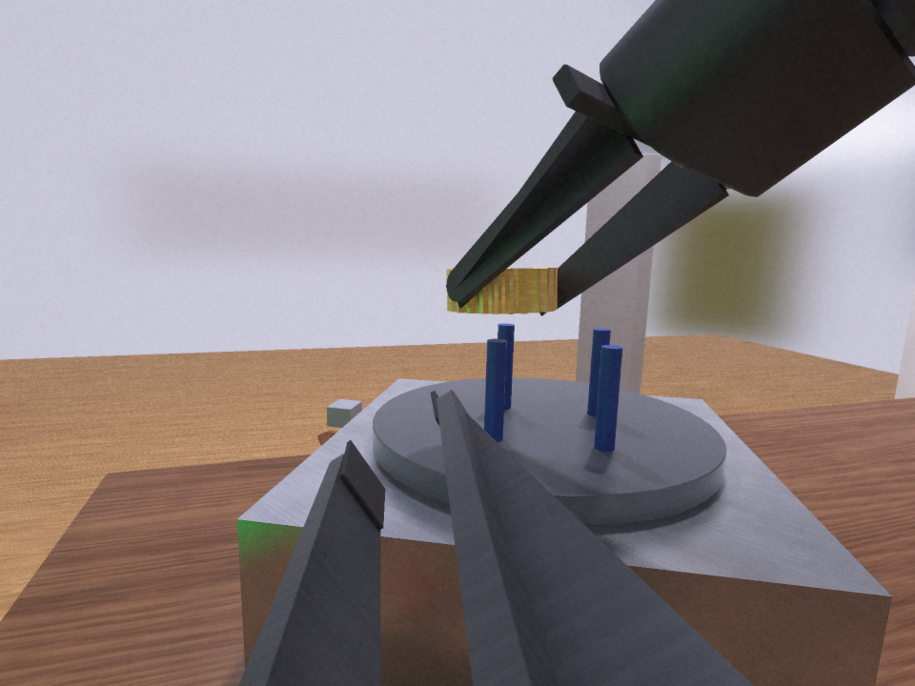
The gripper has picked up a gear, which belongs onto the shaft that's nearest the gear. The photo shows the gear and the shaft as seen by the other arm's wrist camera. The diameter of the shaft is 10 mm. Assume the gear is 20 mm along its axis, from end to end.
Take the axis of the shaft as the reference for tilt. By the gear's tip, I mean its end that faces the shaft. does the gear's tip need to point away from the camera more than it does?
yes
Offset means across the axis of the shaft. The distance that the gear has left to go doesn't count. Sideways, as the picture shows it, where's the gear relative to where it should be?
Too far right
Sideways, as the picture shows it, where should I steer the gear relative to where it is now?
Further left
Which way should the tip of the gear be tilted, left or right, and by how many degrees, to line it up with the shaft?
Left, 2 degrees
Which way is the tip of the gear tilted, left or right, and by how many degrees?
Right, 2 degrees
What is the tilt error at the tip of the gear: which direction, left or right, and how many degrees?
Right, 2°
